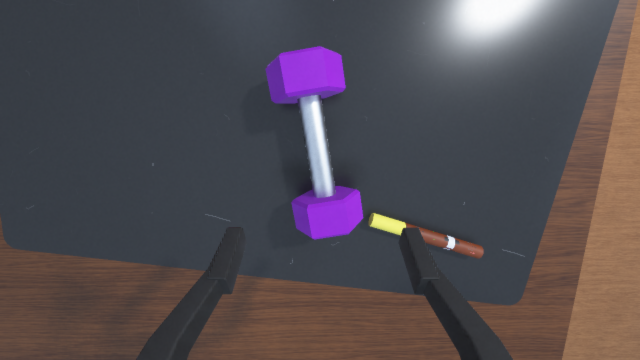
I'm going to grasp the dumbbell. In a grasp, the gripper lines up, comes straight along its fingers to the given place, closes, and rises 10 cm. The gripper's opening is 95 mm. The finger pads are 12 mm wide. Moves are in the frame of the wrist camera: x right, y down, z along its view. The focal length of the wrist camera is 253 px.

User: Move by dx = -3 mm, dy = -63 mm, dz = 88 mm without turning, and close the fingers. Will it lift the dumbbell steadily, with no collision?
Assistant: No.

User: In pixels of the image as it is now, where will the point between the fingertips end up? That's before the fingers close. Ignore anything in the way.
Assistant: (318, 149)

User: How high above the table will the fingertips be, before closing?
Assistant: 49 mm
